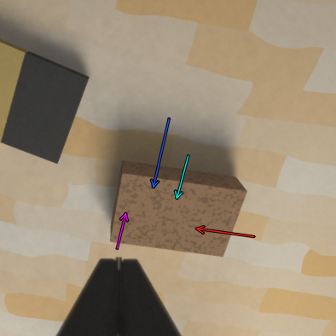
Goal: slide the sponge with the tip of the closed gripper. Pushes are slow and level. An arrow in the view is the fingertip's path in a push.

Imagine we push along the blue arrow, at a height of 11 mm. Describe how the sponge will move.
It slides, and turns counterclockwise by about 15° (seen from above).
